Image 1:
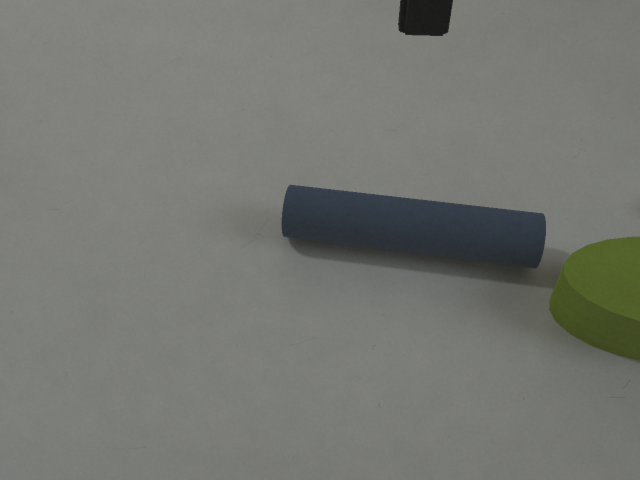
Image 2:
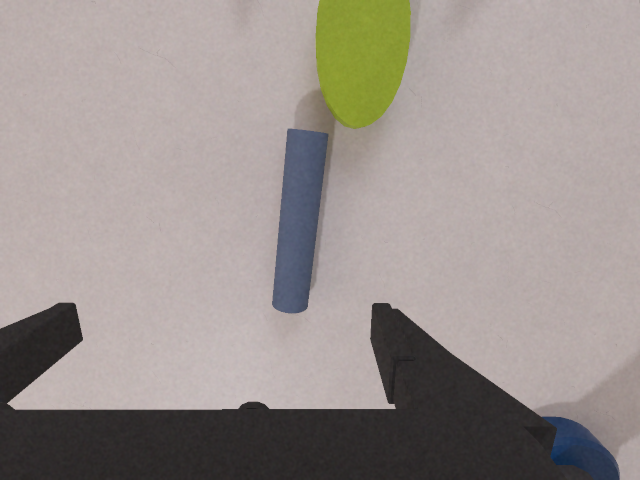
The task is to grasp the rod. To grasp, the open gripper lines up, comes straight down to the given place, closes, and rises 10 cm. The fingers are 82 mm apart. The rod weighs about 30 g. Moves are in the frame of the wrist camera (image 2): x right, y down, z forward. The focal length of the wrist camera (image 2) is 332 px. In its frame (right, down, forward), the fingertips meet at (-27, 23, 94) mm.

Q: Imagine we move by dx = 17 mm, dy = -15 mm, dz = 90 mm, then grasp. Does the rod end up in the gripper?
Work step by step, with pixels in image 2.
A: Open fingertips: (229, 253) and (377, 254)
Their height above the table: 12 mm
Way in: clear.
The fingers overlap it by 9 mm from their tips.
Width at the pads: 20 mm
Once gripped, the pads press on it about 10° from head-on.
Weight: about 30 g
Center of mass: (298, 224), 17 mm horizontally from the middle of where it's gripped
The pads can hold that.
Answer: Yes.
